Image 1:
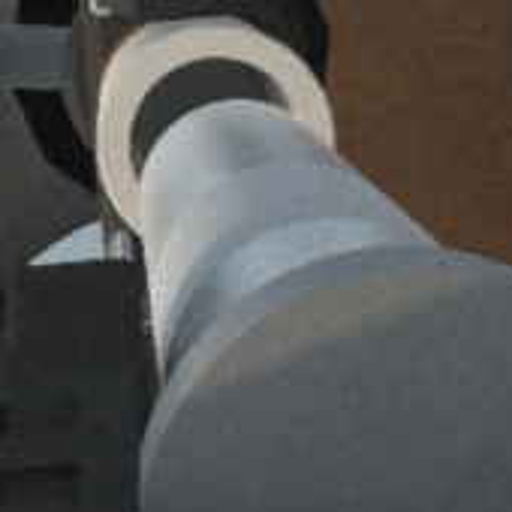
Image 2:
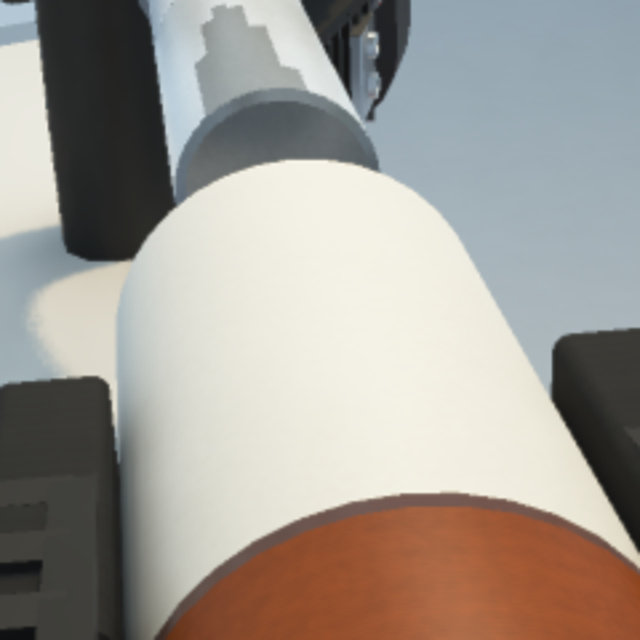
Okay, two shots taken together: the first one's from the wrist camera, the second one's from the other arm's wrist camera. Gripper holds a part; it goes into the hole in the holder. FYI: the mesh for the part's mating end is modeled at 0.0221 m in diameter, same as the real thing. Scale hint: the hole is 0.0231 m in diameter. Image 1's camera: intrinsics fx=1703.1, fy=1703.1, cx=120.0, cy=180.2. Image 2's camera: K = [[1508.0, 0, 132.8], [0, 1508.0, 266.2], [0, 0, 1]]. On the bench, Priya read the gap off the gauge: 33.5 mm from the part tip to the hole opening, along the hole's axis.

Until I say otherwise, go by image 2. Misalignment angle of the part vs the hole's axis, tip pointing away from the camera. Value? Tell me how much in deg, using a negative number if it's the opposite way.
0
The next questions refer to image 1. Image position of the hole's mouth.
(216, 144)
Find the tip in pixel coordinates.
(237, 197)
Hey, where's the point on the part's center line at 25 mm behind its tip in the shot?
(257, 235)
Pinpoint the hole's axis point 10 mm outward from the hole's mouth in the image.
(221, 154)
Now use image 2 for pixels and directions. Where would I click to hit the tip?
(278, 190)
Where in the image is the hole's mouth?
(297, 329)
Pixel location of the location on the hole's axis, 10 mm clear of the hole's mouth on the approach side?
(284, 282)
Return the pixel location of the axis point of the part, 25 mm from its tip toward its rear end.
(255, 117)
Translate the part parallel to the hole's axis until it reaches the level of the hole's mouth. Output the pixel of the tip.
(320, 328)
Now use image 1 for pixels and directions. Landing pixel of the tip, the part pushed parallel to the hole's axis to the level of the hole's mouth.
(218, 160)
